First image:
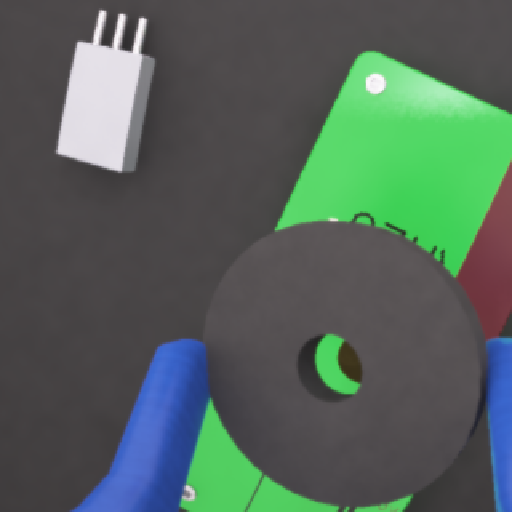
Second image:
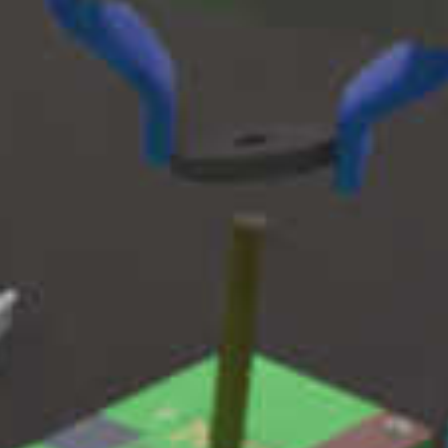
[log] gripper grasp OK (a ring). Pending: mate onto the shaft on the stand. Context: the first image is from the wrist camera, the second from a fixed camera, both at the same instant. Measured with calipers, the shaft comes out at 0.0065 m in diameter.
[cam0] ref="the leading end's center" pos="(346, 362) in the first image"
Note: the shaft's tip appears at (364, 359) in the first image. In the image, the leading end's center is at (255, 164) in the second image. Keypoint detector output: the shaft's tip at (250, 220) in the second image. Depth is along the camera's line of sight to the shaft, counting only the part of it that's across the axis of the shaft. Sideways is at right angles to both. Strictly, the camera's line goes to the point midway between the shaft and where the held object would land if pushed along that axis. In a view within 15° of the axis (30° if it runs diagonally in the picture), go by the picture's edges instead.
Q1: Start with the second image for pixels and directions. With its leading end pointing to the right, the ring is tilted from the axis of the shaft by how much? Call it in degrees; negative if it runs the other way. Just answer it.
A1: 12.9

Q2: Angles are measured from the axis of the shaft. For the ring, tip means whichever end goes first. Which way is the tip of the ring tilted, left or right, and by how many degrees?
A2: Right, 12.9 degrees

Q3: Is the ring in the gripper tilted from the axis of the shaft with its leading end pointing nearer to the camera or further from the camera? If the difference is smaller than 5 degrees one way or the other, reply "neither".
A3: nearer

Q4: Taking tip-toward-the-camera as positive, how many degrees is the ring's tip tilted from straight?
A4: 10.2 degrees

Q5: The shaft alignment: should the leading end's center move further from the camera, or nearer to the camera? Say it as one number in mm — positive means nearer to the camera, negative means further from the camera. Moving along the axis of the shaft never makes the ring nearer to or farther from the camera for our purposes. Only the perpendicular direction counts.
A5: 3.0

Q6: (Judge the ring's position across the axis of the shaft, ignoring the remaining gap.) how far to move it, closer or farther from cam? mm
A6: closer, 3.0 mm
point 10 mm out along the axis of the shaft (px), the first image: (352, 389)
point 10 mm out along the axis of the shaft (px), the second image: (256, 168)
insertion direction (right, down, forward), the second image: [-0.05, 0.96, 0.29]
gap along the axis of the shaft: 9.6 mm
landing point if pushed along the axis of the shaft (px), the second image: (250, 213)
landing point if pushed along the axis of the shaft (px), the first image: (359, 336)
